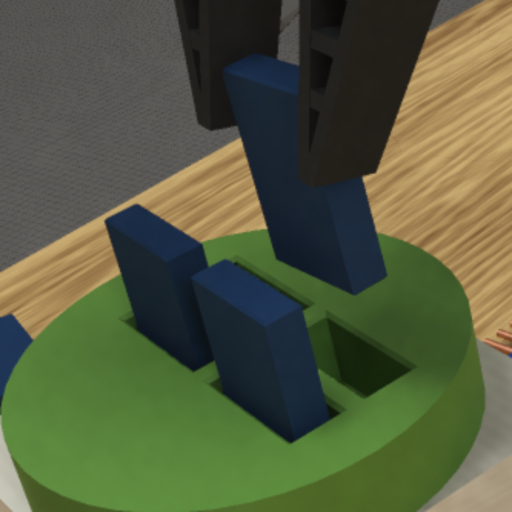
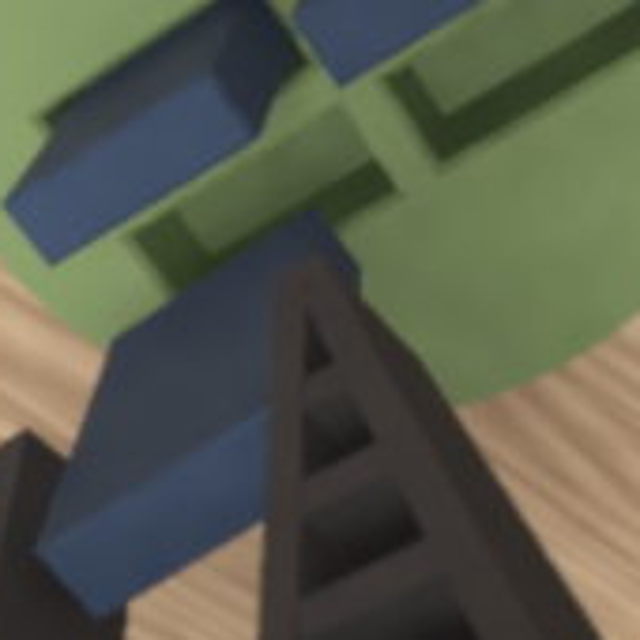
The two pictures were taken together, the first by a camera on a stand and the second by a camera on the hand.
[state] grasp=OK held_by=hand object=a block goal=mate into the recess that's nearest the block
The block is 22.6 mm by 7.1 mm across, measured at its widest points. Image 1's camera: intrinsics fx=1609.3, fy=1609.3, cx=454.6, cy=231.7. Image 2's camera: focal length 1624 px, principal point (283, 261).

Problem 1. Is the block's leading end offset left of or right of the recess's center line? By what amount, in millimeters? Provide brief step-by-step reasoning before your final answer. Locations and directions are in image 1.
Leading end at (331, 270), recess at (343, 352)
Gap along the axis ≈ 17.0 mm
Pushed straight in, it lands at (350, 352)
Its miss has a component of 6.6 px right
Scale that way ≈ 5.81 px/mm
Offset = 6.6 / 5.81 = 1.1 mm
Answer: Right, 1.1 mm
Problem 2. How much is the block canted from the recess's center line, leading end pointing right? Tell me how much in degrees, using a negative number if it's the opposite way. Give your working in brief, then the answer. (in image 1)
Leading end at (331, 270)
30 mm back along its center line: (287, 108)
If it were straight, that would be at (294, 111)
The difference has a component of 6.1 px left
At about 6.34 px/mm, that's 6.1 / 6.34 = 1.0 mm
Its back end leans asin(1.0 / 30) = 2° that way, so its leading end points right
Answer: 2
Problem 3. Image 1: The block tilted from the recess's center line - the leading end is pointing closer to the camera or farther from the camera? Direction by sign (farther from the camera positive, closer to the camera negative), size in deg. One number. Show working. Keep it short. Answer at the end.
Leading end at (331, 270)
30 mm back along its center line: (287, 108)
If it were straight, that would be at (294, 111)
The difference has a component of 5.3 px farther from the camera
At about 2.72 px/mm, that's 5.3 / 2.72 = 1.9 mm
Its back end leans asin(1.9 / 30) = 4° that way, so its leading end points closer to the camera
Answer: -4
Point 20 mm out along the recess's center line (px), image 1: (320, 256)
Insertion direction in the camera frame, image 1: [0.16, 0.84, 0.51]
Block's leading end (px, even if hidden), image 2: (235, 300)
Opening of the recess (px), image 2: (261, 215)
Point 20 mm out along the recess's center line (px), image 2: (231, 304)
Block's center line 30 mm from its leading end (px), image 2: (201, 467)
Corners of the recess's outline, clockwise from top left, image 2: (128, 237), (339, 108), (398, 192), (187, 315)
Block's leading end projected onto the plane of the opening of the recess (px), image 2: (260, 226)
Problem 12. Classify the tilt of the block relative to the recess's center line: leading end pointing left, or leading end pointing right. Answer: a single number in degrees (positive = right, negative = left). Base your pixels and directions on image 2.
-3
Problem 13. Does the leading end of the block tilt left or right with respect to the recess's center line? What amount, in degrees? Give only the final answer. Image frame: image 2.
Left, 3°
